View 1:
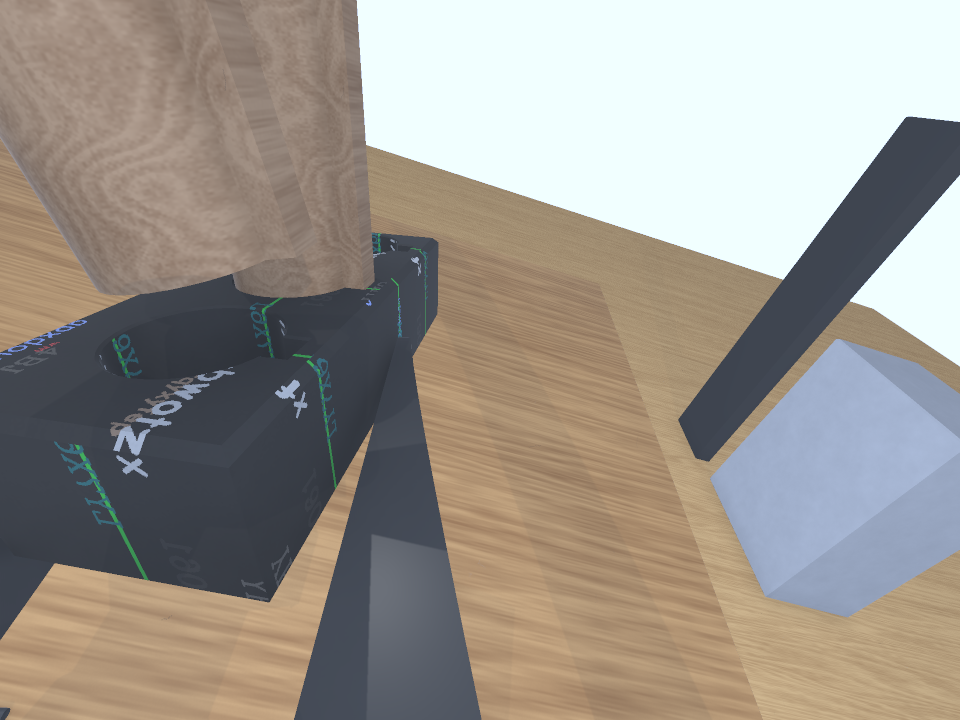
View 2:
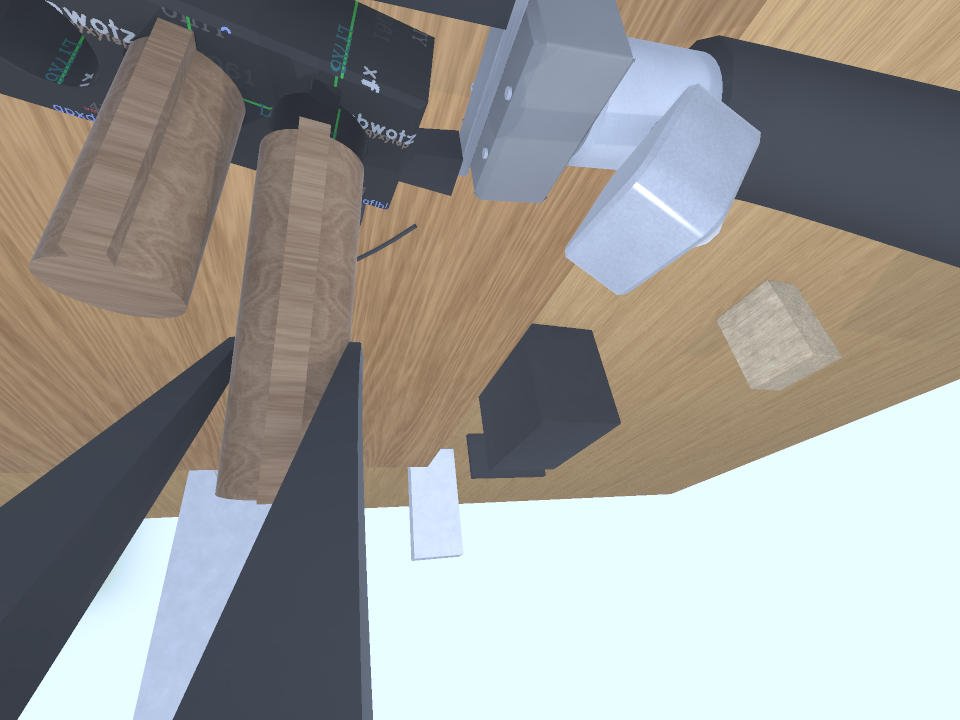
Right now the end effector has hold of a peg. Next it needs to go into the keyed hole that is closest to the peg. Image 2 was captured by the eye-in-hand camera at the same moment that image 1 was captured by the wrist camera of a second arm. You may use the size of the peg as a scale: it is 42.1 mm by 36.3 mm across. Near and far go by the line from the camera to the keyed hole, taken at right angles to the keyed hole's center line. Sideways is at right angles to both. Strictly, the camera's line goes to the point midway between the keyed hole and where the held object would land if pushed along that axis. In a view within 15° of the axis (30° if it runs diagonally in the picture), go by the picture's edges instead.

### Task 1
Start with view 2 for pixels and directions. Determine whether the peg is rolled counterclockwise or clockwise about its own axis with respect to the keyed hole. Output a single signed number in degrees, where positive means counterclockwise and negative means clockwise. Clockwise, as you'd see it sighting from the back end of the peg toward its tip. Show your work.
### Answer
Across its tip, its midline runs from x=260, y=150 to x=363, y=174
Matched to the keyed hole, that would run from x=260, y=149 to x=363, y=175
So it's rolled about 2° counterclockwise
=> 2

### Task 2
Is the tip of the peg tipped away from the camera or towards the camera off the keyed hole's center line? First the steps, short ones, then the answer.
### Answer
Tip at x=313, y=163
50 mm back along its center line: x=300, y=291
If it were straight, that would be at x=288, y=280
The difference has a component of 10.1 px away from the camera
At about 1.3 px/mm, that's 10.1 / 1.3 = 7.8 mm
Its back end leans asin(7.8 / 50) = 9° that way, so its tip points towards the camera
=> towards

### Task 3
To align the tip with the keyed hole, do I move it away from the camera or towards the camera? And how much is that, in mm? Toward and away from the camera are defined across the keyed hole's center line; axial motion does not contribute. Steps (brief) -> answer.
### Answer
View 2: tip at x=313, y=163, keyed hole at x=319, y=136
View 1: tip at x=200, y=258, keyed hole at x=199, y=336
Let g be the gap along the axis, d the offset away from view 2's camera, and s the offset to the right in view 2
s ≈ 0.0 mm
In view 2 it looks 9.6 mm out along the axis: 0.72 g + 0.69 d = 9.6
In view 1 it looks 4.1 mm across the axis (right is positive): -0.69 d - 0.73 s = 4.1
Solving: g = 19.0 mm, d = -5.9 mm
=> 5.9 mm away

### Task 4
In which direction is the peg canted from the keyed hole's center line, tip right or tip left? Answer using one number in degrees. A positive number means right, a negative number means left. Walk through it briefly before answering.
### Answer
Tip at x=313, y=163
50 mm back along its center line: x=300, y=291
If it were straight, that would be at x=288, y=280
The difference has a component of 14.3 px right
At about 3.2 px/mm, that's 14.3 / 3.2 = 4.5 mm
Its back end leans asin(4.5 / 50) = 5° that way, so its tip points left
=> -5
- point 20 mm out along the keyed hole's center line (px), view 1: x=174, y=250
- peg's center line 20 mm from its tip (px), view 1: x=150, y=153
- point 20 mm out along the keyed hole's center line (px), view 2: x=311, y=175
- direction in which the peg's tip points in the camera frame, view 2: [0.03, -0.99, 0.17]
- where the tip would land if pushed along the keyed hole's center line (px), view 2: x=322, y=124
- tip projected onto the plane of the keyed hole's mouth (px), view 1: x=222, y=339

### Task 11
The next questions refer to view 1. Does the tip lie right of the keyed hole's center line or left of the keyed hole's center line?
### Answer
right

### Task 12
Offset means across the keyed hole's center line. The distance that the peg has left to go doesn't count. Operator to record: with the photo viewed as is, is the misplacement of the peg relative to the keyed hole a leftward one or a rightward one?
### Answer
Rightward

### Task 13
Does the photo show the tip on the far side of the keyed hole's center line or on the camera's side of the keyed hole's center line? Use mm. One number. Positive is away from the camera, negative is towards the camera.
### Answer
-4.2

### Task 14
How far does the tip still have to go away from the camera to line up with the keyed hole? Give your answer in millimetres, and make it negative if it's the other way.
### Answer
4.2
